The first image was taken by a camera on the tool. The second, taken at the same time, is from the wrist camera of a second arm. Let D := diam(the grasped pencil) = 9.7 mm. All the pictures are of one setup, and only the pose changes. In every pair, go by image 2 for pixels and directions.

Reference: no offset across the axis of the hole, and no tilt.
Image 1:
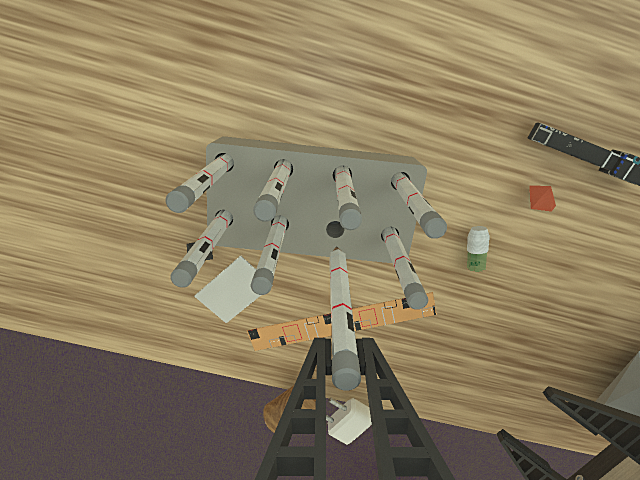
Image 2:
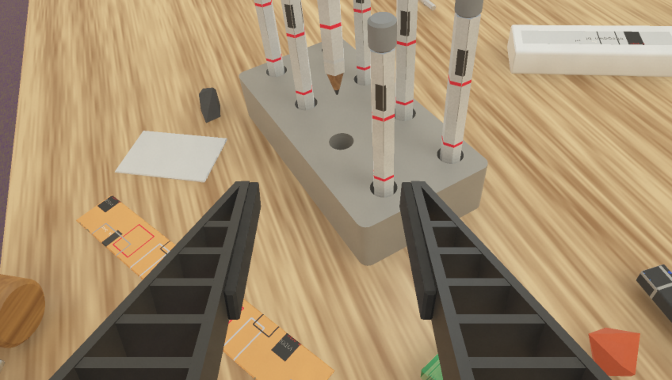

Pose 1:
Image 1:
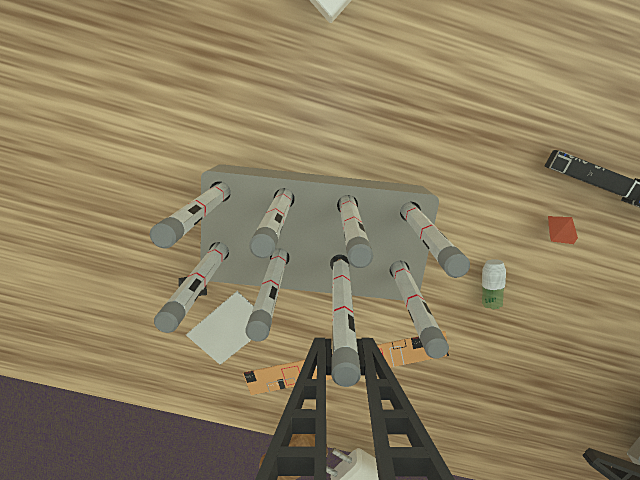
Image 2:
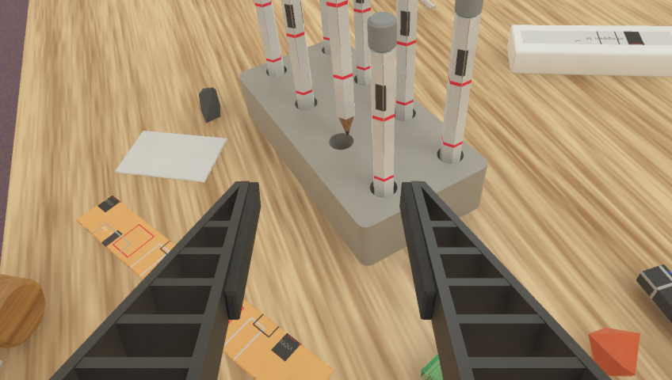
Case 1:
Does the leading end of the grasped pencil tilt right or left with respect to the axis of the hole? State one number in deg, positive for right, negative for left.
0
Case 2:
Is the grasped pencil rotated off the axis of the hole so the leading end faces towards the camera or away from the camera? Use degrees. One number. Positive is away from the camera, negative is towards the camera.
-2
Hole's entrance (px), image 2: [341, 141]

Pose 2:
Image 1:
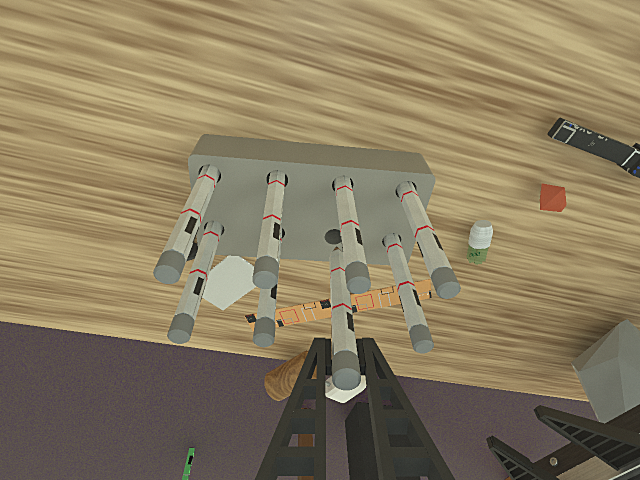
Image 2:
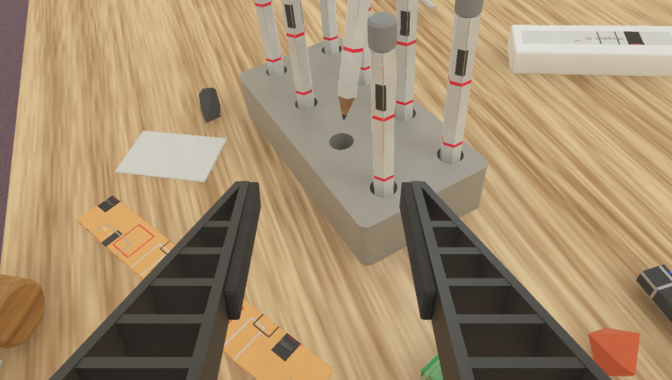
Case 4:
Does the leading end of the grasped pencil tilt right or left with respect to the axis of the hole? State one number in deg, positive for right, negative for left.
-11
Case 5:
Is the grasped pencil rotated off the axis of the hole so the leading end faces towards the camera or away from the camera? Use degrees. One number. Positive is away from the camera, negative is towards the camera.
-10
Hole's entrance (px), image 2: [341, 141]
